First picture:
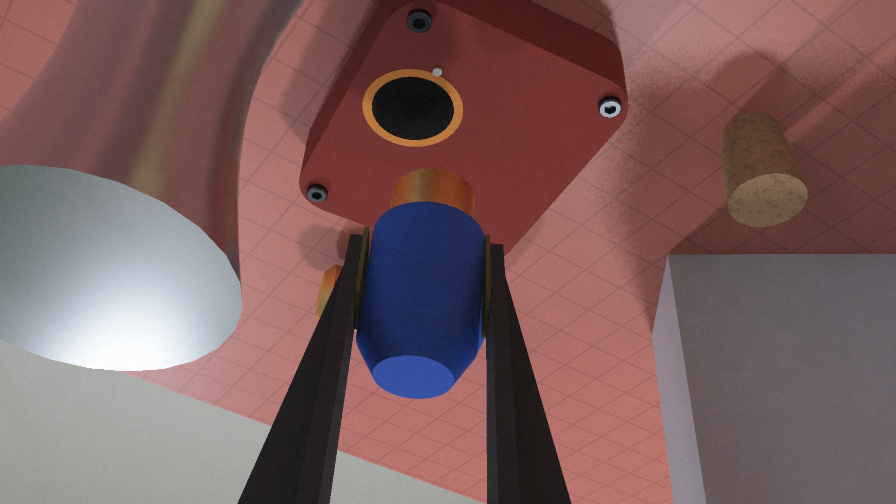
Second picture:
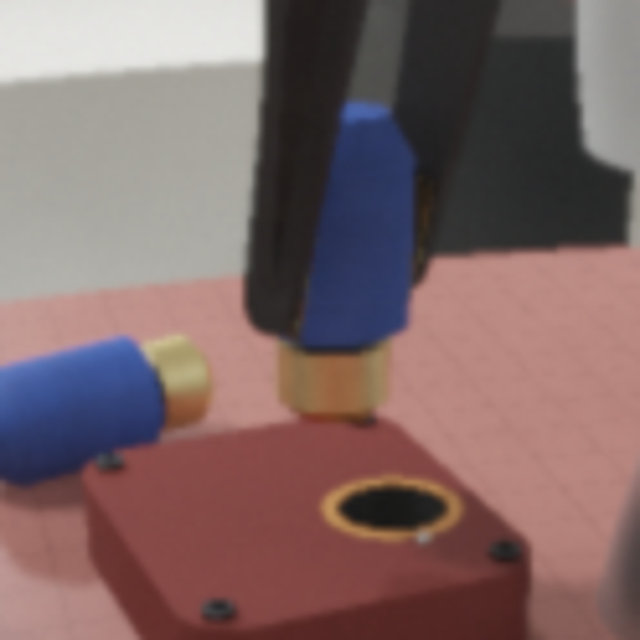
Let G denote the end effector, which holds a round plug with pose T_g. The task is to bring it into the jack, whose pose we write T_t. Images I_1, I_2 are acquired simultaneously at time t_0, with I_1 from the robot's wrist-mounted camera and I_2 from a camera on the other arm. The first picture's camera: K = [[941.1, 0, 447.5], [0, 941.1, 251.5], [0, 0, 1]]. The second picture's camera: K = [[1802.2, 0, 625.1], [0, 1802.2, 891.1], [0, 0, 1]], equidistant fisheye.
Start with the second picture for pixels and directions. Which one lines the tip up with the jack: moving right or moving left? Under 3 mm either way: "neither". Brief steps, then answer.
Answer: Tip at x=333, y=410, jack at x=392, y=507
Gap along the axis ≈ 16.3 mm
Pushed straight in, it lands at x=333, y=506
Its miss has a component of 58.8 px left
Scale that way ≈ 6.39 px/mm
Offset = 58.8 / 6.39 = 9.2 mm
Final answer: right
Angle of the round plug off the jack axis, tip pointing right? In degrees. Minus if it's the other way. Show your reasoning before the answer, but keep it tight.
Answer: Tip at x=333, y=410
30 mm back along its center line: x=335, y=220
If it were straight, that would be at x=335, y=223
The difference has a component of 0.3 px left
At about 6.87 px/mm, that's 0.3 / 6.87 = 0.0 mm
Its tail end leans asin(0.0 / 30) = 0° that way
Final answer: 0
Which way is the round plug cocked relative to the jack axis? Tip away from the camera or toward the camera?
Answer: toward
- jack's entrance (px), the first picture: x=412, y=109
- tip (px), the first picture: x=434, y=188
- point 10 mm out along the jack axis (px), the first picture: x=409, y=140
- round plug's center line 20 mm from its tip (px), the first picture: x=426, y=262
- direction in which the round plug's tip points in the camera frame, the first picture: [0.07, -0.78, 0.63]
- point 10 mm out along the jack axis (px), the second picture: x=393, y=449
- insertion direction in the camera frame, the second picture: [-0.08, 0.79, 0.61]
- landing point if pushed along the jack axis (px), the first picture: x=438, y=135
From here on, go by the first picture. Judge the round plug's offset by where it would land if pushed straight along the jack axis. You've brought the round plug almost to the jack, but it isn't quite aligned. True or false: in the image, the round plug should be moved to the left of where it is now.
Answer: True
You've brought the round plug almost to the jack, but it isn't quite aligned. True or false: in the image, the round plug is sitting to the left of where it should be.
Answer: False
